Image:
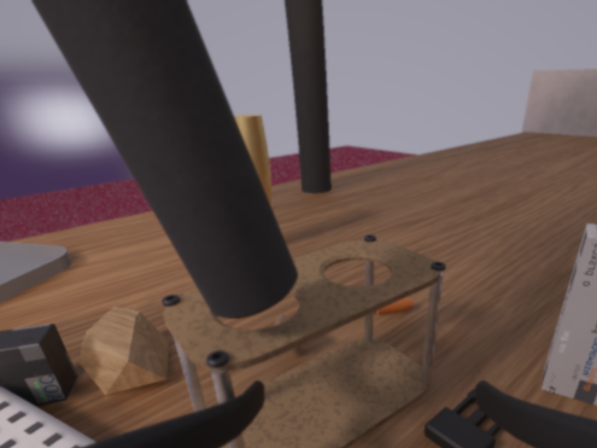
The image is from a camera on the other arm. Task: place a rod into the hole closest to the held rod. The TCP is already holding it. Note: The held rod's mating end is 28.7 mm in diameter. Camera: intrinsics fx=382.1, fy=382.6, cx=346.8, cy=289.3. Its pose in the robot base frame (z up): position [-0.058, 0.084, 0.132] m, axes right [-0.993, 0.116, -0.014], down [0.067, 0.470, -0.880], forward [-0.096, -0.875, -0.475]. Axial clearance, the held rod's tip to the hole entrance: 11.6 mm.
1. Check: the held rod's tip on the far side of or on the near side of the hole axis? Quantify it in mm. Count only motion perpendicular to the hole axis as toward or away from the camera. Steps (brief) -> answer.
Tip at (256, 293), hole at (258, 303)
Gap along the axis ≈ 11.6 mm
Pushed straight in, it lands at (261, 325)
Its miss has a component of 21.6 px to the near side
Scale that way ≈ 1.5 px/mm
Offset = 21.6 / 1.5 = 14.4 mm
So: near side, 14.4 mm
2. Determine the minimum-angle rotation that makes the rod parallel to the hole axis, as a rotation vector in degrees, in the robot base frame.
[1, -16, 0]
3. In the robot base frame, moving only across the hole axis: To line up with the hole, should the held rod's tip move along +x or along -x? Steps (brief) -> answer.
Move right ≈ 0.2 mm, along [-0.99, -0.15, 0.00]
Move to the far side ≈ 14.4 mm, along [0.15, -0.99, 0.00]
x: 0.2 × -0.99 + 14.4 × 0.15 = 2.0 mm
So: +x
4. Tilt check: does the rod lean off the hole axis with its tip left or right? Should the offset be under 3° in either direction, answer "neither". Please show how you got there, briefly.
Tip at (256, 293)
50 mm back along its center line: (176, 128)
If it were straight, that would be at (231, 118)
The difference has a component of 57.2 px left
At about 4.24 px/mm, that's 57.2 / 4.24 = 13.5 mm
Its rear end leans asin(13.5 / 50) = 16° that way, so its tip points right
So: right
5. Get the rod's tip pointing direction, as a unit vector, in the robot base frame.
[-0.27, -0.02, -0.96]
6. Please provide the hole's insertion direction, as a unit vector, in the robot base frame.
[0.00, 0.00, -1.00]
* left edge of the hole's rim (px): (216, 309)
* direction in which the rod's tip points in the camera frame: [0.28, 0.82, 0.50]
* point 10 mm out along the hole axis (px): (255, 278)
